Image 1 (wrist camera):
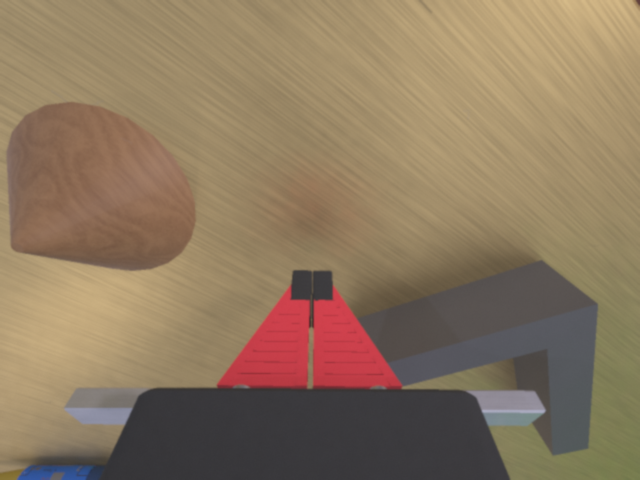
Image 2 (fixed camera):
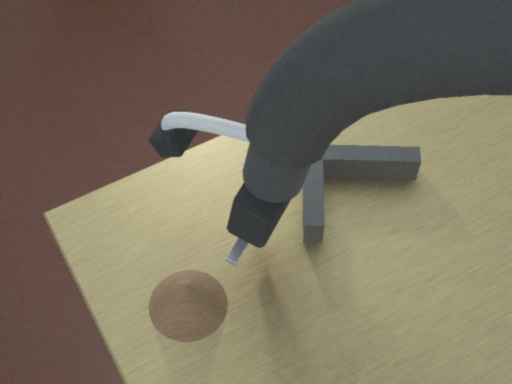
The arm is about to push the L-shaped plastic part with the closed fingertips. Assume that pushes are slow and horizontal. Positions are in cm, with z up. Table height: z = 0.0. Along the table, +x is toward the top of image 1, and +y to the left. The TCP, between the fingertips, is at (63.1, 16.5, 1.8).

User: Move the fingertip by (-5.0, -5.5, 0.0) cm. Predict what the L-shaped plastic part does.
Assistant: It slides, and turns counterclockwise by about 15° (seen from above).

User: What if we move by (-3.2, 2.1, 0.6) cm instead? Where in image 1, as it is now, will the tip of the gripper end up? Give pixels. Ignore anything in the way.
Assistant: (267, 339)

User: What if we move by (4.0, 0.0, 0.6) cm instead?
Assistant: (310, 191)

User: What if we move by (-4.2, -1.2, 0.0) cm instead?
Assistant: (337, 343)
